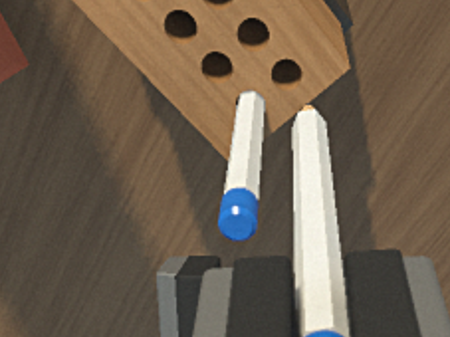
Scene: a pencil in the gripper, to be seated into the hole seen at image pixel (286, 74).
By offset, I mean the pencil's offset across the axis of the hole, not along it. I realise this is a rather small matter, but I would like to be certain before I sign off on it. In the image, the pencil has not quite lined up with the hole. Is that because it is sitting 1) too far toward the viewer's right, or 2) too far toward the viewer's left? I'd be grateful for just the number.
1
